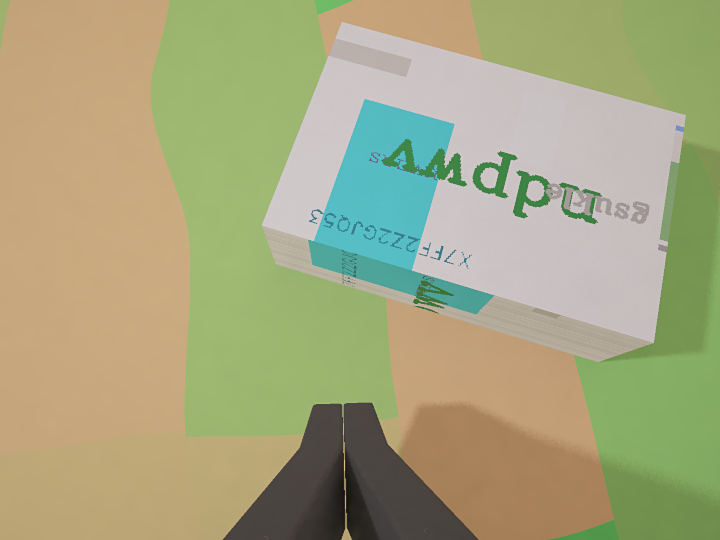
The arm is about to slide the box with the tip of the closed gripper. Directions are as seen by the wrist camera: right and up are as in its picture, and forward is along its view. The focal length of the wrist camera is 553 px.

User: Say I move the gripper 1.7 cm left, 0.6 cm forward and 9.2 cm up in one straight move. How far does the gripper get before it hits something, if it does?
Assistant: All the way
